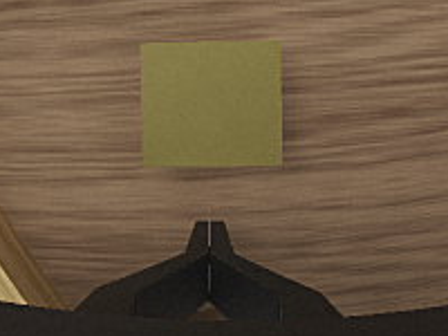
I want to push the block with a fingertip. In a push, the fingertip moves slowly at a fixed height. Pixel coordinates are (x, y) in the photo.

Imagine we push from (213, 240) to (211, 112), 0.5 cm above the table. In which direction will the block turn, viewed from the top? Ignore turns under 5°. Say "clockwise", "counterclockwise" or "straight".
straight
